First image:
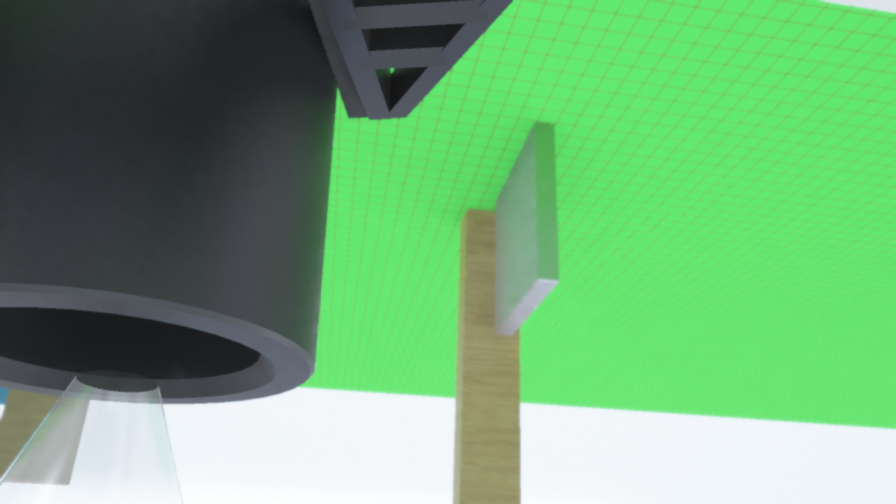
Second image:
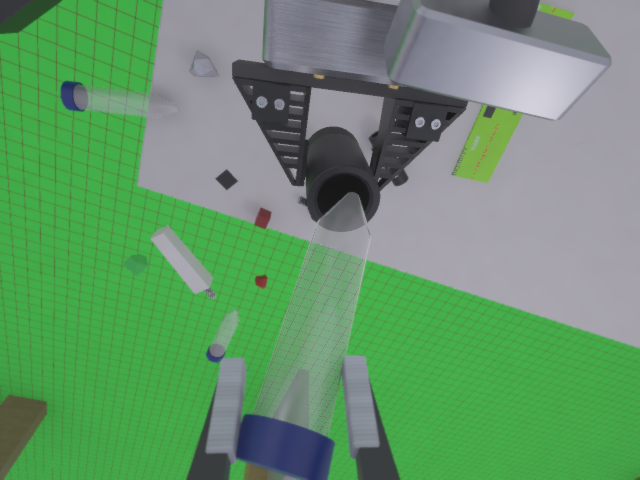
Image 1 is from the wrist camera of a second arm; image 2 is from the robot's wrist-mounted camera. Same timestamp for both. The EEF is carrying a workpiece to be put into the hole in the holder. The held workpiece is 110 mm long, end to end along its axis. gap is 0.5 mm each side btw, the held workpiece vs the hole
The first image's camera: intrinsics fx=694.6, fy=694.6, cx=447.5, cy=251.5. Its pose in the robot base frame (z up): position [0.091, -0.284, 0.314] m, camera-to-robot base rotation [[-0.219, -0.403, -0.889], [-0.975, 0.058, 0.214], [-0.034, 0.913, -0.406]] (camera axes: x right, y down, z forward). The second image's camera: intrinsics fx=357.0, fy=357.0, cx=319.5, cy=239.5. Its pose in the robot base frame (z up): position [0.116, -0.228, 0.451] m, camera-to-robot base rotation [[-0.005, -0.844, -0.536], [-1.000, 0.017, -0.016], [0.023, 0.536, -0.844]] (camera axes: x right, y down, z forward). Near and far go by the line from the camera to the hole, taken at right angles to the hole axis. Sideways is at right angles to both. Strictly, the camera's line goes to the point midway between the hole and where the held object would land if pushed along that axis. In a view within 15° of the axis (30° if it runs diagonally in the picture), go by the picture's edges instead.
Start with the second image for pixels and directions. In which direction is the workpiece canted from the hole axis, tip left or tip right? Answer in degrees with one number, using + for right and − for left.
23
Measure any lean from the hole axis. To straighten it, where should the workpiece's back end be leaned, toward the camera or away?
It should be leaned toward the camera.
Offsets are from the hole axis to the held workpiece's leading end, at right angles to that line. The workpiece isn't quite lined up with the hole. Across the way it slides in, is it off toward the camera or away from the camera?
toward
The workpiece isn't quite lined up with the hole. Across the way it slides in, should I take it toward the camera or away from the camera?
away
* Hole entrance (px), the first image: (108,362)
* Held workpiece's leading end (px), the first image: (118,380)
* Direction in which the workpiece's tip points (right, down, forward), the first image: [0.22, -0.98, -0.01]
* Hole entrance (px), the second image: (343,200)
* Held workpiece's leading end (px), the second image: (352,196)
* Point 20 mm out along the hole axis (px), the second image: (349,221)
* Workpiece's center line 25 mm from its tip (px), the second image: (341,239)
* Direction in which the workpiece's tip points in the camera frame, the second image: [0.25, -0.78, 0.57]
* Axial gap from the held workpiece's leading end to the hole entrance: 2.6 mm
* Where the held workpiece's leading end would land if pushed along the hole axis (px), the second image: (352,194)
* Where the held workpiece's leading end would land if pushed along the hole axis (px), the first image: (124,349)
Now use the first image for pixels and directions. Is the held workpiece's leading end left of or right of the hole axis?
Right
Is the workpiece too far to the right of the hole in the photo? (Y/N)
Y
